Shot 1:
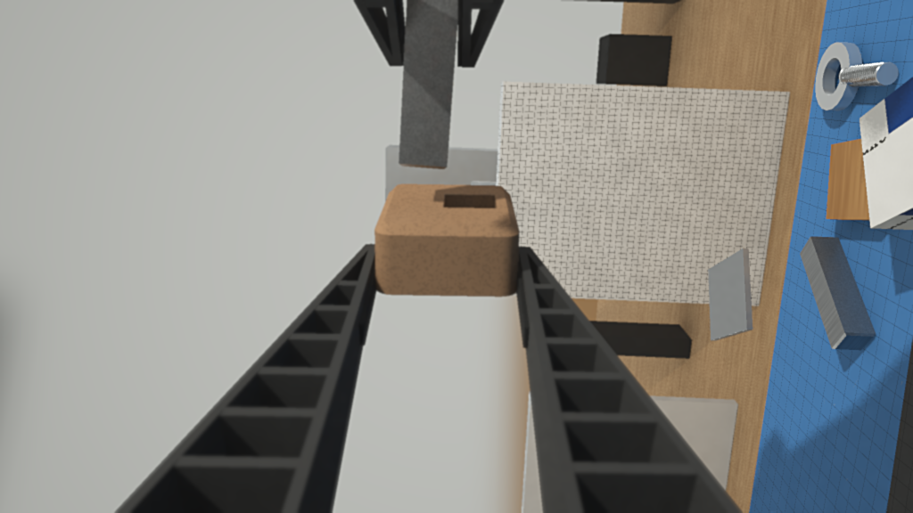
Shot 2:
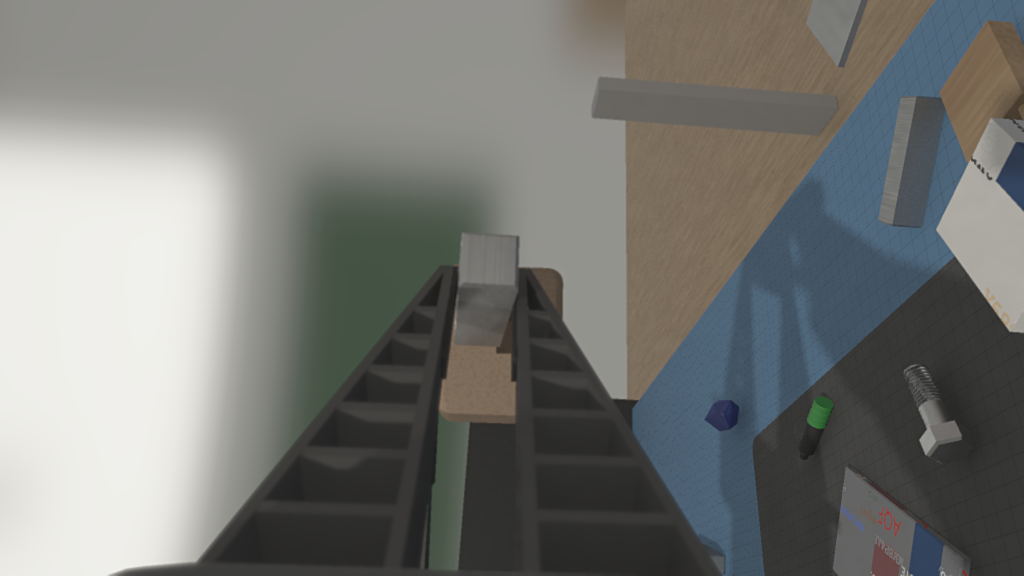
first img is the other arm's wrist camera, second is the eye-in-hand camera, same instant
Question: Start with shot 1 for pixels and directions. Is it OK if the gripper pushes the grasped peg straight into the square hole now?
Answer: No. Tilt the grasped peg's back end 4° to the left, pivoting on its tip. Shift the grasped peg 13.6 mm to the right and 1.7 mm away from the viewer. Then slide it straight in.
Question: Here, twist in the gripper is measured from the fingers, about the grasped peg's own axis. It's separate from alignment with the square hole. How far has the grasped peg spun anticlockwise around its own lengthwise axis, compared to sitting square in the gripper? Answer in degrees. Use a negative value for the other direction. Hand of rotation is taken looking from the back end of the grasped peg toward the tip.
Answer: 0
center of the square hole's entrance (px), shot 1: (470, 200)
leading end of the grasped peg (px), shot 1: (423, 163)
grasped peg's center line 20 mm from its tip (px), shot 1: (428, 92)
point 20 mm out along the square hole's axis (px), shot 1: (471, 132)
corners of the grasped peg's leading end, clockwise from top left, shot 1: (405, 157), (444, 160), (443, 169), (401, 166)
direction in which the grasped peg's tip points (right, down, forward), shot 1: [-0.08, 0.94, 0.33]
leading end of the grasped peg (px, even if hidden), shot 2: (477, 324)
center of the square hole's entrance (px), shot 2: (521, 330)
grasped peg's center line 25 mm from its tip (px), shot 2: (482, 300)
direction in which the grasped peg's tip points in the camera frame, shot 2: [-0.10, 0.32, 0.94]
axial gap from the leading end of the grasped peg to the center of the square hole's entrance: 11.4 mm
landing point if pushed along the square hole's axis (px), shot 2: (478, 334)
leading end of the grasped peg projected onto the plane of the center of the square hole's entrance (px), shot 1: (423, 201)
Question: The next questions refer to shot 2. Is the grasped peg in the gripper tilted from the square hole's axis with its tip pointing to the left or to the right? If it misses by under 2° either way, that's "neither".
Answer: left
